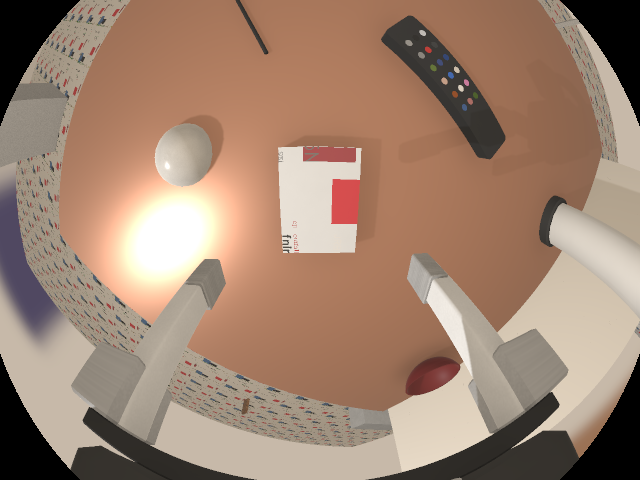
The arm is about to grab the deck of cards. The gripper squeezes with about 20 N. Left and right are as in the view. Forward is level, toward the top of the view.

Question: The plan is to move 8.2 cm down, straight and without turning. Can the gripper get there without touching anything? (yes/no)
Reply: yes
